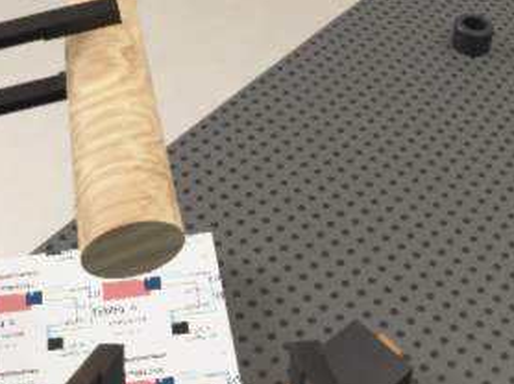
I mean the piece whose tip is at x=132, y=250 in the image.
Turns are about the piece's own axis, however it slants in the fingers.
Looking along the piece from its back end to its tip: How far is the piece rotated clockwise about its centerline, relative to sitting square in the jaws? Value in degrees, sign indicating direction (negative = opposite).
10
